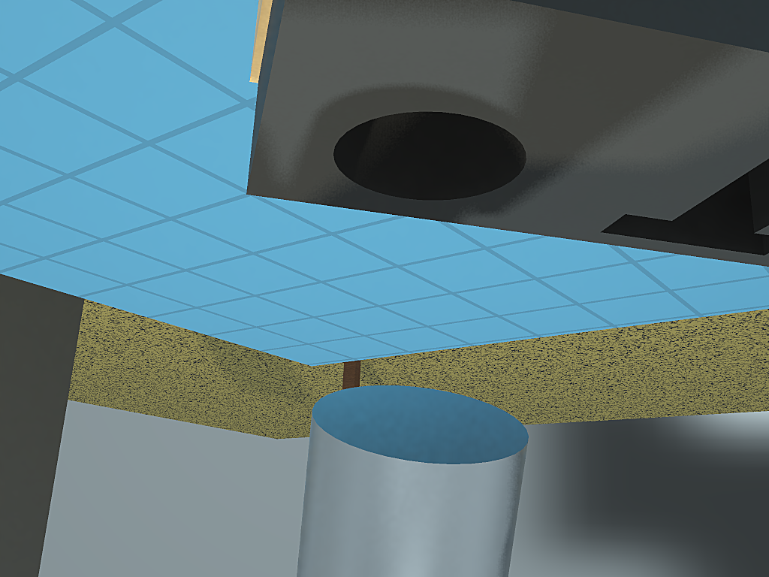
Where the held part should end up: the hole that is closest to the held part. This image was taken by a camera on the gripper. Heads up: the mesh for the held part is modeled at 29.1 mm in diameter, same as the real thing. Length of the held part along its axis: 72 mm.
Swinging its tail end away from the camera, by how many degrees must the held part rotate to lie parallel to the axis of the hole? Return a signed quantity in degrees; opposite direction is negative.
-28

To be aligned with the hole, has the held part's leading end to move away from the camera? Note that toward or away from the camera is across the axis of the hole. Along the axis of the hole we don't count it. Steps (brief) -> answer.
Tip at (420, 419), hole at (429, 160)
Gap along the axis ≈ 40.8 mm
Pushed straight in, it lands at (428, 147)
Its miss has a component of 13.5 px toward the camera
Scale that way ≈ 3.05 px/mm
Offset = 13.5 / 3.05 = 4.4 mm
So: Yes

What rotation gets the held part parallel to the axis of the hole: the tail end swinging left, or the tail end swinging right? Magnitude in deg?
Right, 5°

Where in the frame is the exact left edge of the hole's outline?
(333, 158)

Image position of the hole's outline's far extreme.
(427, 200)

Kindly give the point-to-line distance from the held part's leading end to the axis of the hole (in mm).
4.4 mm
